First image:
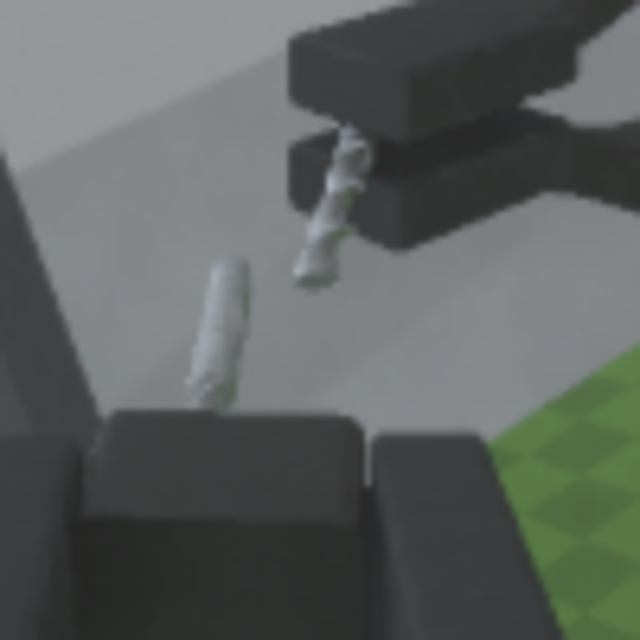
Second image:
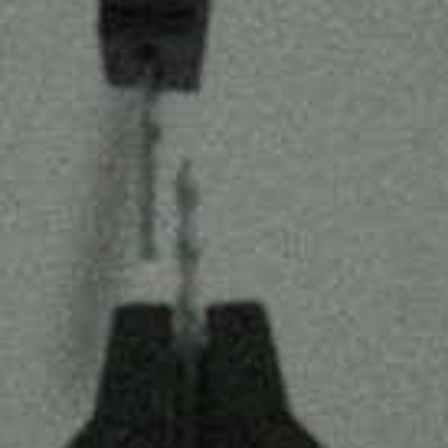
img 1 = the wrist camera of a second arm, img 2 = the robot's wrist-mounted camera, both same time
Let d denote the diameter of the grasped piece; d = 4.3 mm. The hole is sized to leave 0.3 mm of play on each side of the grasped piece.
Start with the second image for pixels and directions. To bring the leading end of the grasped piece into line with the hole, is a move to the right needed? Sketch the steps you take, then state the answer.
Leading end at (186, 164), hole at (149, 52)
Gap along the axis ≈ 26.4 mm
Pushed straight in, it lands at (184, 44)
Its miss has a component of 34.7 px to the right
Scale that way ≈ 5.29 px/mm
Offset = 34.7 / 5.29 = 6.6 mm
So: No

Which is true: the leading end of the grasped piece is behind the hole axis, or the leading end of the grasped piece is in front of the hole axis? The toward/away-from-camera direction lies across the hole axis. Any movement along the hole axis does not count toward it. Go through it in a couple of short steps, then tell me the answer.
The second image: leading end at (186, 164), hole at (149, 52)
The first image: leading end at (316, 280), hole at (279, 505)
Let g be the gap along the axis, d the offset away from the second image's camera, and s the offset to the right in the second image
s ≈ 6.6 mm
In the second image it looks 18.9 mm out along the axis: 0.78 g + 0.63 d - 0.02 s = 18.9
In the first image it looks 1.5 mm across the axis (right is positive): -0.99 d - 0.11 s = 1.5
Solving: g = 26.2 mm, d = -2.2 mm
So: In front

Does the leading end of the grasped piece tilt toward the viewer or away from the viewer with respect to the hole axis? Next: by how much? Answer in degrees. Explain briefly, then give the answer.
If it were straight, the grasped piece would be seen about 59° from end-on
It's seen about 53° from end-on
Its back end leans 59 - 53 = 6° toward the viewer, so its leading end points away from the viewer
So: Away, 6°

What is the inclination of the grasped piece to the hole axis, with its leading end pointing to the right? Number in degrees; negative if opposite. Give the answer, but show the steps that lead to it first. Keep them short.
Leading end at (186, 164)
30 mm back along its center line: (190, 326)
If it were straight, that would be at (189, 334)
The difference has a component of 0.2 px to the left
At about 6.69 px/mm, that's 0.2 / 6.69 = 0.0 mm
Its back end leans asin(0.0 / 30) = 0° that way
So: 0
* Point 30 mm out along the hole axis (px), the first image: (295, 325)
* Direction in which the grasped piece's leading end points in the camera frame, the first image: [-0.19, 0.38, -0.90]
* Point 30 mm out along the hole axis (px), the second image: (148, 189)
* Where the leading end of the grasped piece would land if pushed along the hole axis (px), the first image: (306, 433)

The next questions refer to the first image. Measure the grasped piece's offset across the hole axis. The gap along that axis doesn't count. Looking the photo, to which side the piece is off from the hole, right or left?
Right

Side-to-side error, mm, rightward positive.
1.6 mm
